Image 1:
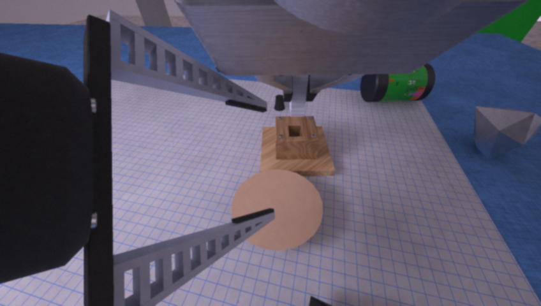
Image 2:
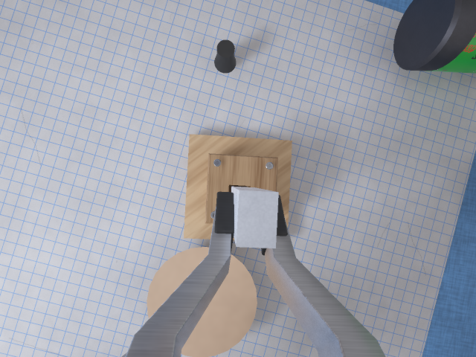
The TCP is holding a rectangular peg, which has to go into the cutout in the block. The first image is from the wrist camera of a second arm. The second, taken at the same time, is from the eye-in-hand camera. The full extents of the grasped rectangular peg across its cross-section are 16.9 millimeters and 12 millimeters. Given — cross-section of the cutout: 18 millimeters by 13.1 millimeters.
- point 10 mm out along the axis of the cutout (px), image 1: [295, 122]
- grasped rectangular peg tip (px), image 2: [242, 203]
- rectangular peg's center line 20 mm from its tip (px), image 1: [298, 91]
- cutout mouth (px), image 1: [295, 130]
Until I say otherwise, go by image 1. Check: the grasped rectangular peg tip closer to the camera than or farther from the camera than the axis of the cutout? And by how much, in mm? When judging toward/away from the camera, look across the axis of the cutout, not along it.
0.2 mm farther
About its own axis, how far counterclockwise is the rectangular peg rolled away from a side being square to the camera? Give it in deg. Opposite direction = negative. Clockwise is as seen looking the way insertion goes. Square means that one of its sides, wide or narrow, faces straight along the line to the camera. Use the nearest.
7
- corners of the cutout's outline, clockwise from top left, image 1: [288, 125], [300, 125], [302, 136], [289, 136]
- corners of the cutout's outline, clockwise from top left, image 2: [228, 184], [250, 186], [249, 215], [227, 214]
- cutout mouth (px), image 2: [238, 200]
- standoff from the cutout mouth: 22.5 mm
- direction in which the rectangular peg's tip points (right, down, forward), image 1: [0.01, 0.72, 0.69]
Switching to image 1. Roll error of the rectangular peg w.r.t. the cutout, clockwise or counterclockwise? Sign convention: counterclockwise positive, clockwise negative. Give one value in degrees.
0
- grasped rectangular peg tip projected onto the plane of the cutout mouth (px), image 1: [295, 130]
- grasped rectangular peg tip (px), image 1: [296, 111]
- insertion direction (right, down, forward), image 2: [-0.05, 0.02, 1.00]
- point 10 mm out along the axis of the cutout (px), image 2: [240, 201]
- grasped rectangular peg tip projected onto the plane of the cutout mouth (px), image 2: [238, 200]
